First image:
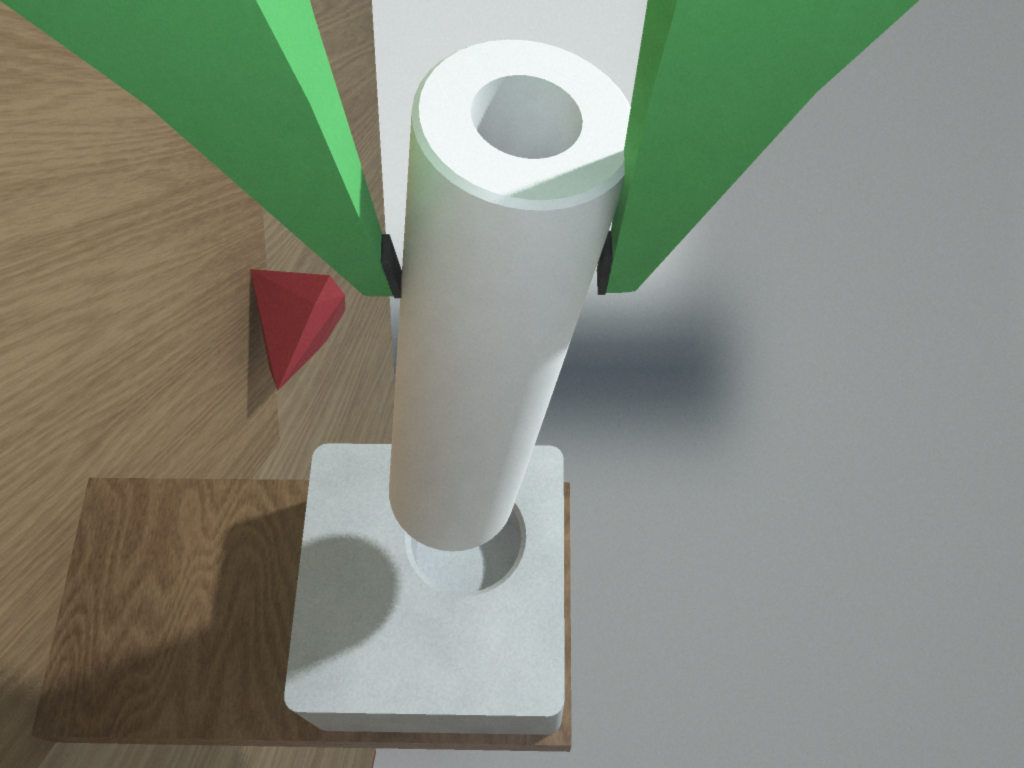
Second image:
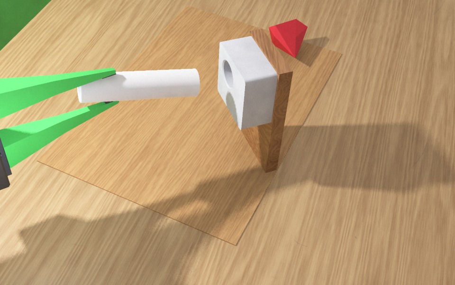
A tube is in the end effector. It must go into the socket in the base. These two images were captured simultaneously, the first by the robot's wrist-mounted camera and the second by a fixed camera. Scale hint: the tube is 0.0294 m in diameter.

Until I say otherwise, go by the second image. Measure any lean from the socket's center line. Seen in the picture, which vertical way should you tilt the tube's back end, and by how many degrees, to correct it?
Down, 8.8°
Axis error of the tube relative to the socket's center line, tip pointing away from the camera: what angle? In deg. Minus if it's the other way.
+3.5
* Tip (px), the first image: x=451, y=491
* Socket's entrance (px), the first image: x=465, y=536
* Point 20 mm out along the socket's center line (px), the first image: x=460, y=511
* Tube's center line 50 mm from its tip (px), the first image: x=472, y=388
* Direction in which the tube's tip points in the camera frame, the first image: [-0.13, 0.49, 0.86]
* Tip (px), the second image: x=195, y=82
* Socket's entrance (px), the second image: x=227, y=74
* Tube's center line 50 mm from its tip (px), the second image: x=149, y=84
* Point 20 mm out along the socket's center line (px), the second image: x=210, y=78
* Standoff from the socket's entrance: 37 mm
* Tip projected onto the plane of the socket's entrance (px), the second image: x=227, y=75
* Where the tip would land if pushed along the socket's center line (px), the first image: x=462, y=539
